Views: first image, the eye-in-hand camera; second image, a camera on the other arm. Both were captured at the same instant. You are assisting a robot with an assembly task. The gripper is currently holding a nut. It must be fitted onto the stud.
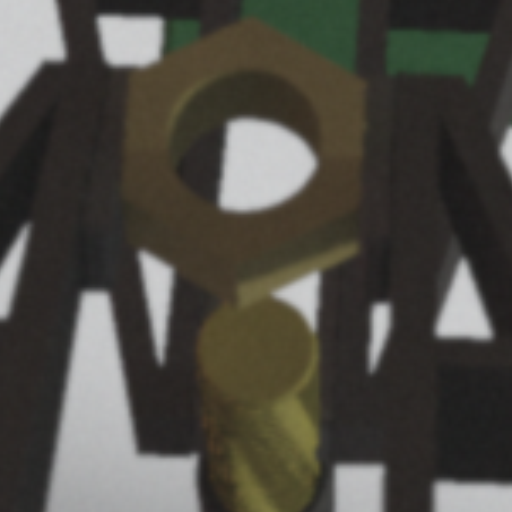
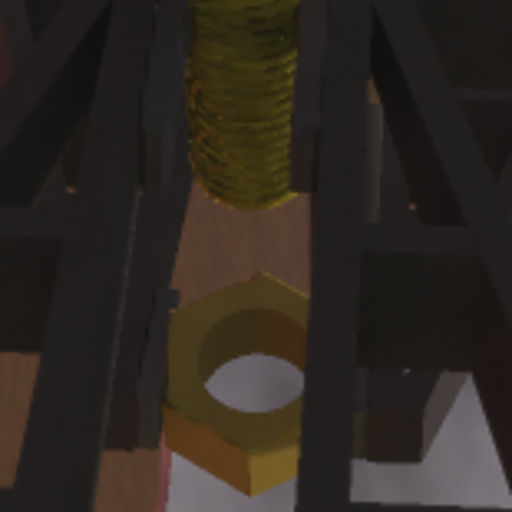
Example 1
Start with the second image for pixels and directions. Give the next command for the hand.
It's lined up and straight, so push it straight on.
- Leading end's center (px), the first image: (247, 188)
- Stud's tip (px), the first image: (257, 348)
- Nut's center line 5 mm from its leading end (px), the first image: (244, 152)
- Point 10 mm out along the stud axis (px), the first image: (253, 291)
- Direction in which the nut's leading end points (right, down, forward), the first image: [-0.01, 0.40, 0.92]
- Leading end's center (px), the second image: (256, 359)
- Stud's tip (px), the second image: (252, 160)
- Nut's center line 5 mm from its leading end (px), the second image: (257, 393)
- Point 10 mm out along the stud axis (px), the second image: (253, 242)
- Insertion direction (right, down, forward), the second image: [0.03, -0.56, -0.82]
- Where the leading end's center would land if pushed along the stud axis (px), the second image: (252, 160)
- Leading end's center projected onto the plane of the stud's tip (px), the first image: (257, 348)
